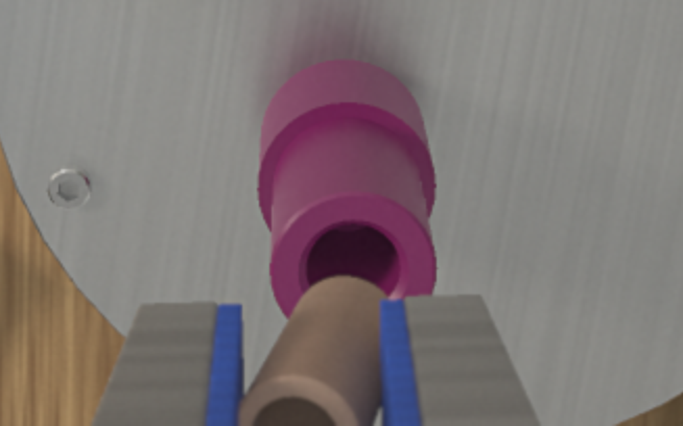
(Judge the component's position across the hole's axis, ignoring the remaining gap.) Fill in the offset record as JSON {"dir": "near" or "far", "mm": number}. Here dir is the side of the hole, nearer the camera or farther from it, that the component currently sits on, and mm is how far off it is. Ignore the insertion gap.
{"dir": "near", "mm": 11.6}

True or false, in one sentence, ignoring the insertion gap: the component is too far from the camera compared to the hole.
False, it is not too far from the camera.

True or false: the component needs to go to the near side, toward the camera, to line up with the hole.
False

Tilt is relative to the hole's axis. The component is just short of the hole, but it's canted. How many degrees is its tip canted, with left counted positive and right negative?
-11.3°

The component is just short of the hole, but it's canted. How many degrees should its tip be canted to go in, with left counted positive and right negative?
+11.3°

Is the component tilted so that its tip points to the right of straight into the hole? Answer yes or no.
yes

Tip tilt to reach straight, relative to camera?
7.7° toward the camera.

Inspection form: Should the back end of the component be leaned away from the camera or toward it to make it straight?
The back end should be leaned 7.7° away from the camera.

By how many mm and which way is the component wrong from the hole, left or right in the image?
1.1 mm left

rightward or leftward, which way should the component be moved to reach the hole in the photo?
rightward

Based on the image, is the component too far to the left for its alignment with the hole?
Yes
